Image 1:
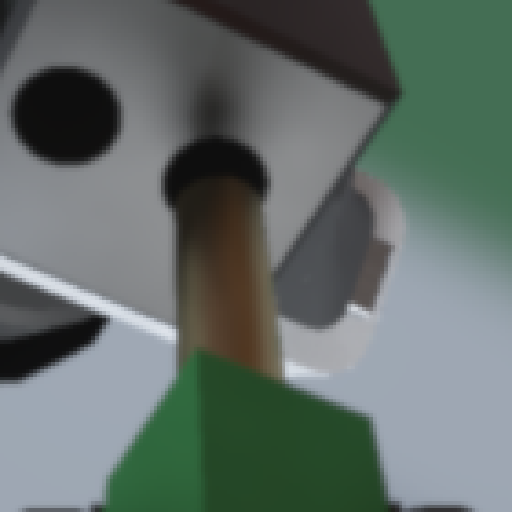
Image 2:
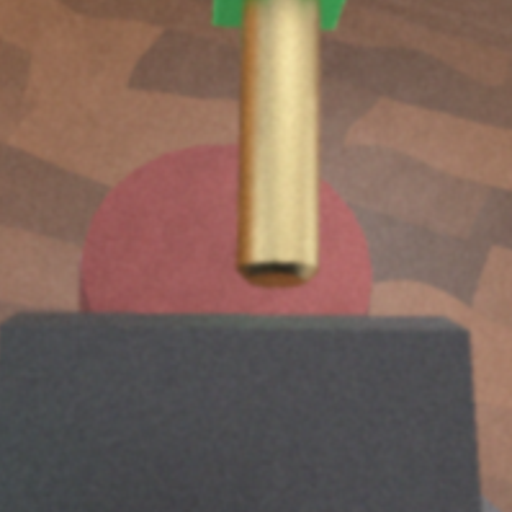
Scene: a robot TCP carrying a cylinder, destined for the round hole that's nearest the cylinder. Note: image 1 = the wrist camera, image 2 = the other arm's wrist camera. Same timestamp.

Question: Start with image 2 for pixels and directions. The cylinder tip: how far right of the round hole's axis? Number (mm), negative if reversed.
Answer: -1

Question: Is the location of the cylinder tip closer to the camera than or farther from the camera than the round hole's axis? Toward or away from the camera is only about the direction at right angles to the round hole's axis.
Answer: farther

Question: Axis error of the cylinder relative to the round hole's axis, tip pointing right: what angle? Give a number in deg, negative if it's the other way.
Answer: -2

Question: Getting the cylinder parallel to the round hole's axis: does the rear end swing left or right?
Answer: left
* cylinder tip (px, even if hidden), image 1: (217, 209)
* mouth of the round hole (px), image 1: (215, 184)
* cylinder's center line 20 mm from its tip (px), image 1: (226, 315)
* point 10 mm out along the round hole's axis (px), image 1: (218, 227)
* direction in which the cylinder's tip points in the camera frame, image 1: [-0.01, -0.56, 0.83]
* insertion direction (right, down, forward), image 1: [0.00, -0.53, 0.85]
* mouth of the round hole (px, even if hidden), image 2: (288, 352)
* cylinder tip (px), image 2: (277, 281)
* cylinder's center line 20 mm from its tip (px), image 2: (279, 130)
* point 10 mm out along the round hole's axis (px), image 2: (286, 272)
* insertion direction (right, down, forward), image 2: [-0.01, 0.97, -0.23]
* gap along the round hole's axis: 9 mm
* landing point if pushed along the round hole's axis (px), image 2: (278, 355)
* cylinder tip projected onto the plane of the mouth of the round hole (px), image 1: (215, 169)
